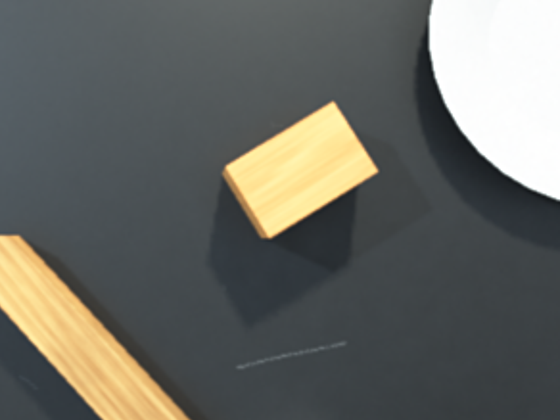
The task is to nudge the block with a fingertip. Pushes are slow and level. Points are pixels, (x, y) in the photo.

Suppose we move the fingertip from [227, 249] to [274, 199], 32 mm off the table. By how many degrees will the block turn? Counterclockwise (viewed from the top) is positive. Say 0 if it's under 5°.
0
